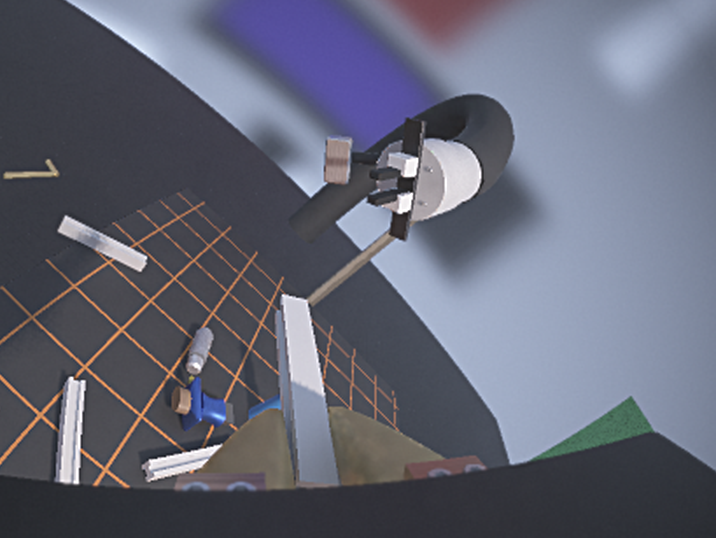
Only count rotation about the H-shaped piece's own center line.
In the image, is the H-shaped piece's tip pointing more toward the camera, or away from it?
away
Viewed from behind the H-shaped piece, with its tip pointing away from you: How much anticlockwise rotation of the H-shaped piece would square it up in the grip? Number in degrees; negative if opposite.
16
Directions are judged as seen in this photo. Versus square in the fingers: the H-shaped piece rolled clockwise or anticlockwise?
clockwise
